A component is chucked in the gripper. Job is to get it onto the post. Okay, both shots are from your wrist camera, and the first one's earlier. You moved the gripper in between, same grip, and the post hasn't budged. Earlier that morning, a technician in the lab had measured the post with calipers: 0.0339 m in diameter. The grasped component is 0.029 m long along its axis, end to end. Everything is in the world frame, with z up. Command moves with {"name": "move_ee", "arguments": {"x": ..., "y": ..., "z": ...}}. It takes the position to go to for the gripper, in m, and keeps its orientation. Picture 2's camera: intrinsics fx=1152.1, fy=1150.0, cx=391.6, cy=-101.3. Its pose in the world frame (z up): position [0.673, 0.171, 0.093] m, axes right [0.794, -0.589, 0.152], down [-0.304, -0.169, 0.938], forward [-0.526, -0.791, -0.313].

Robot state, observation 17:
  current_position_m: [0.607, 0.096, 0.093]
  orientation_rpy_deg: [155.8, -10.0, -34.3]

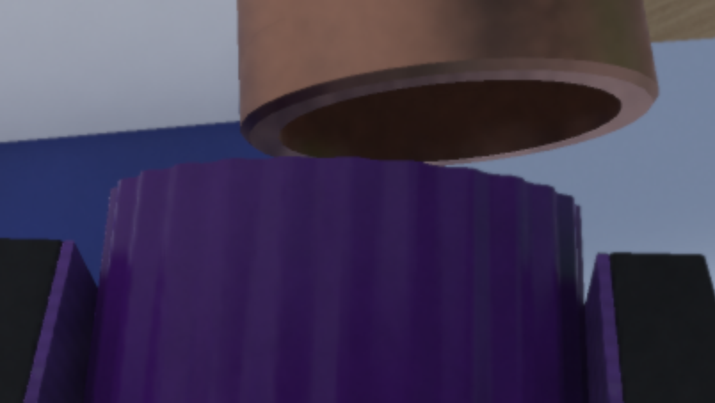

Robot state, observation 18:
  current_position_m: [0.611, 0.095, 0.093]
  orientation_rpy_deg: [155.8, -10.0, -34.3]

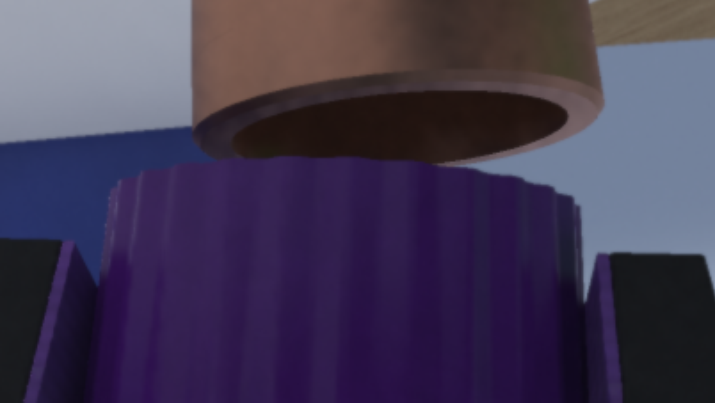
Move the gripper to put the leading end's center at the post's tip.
{"name": "move_ee", "arguments": {"x": 0.618, "y": 0.095, "z": 0.088}}

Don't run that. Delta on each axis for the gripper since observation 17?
[0.004, -0.001, 0.000]

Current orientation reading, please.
[155.8, -10.0, -34.3]
